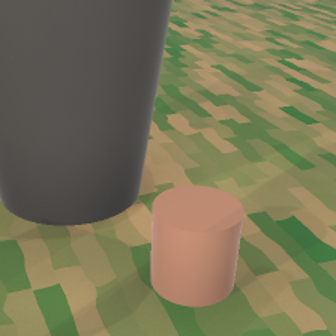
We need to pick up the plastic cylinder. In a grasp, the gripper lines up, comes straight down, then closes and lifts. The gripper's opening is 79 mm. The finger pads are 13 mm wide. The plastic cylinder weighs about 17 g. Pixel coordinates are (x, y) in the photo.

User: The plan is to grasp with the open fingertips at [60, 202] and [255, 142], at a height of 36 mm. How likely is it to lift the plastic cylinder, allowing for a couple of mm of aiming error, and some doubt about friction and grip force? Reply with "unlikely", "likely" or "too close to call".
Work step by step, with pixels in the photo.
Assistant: Way in: clear.
Between the pads: nothing. They close 7 mm short of it.
Answer: unlikely
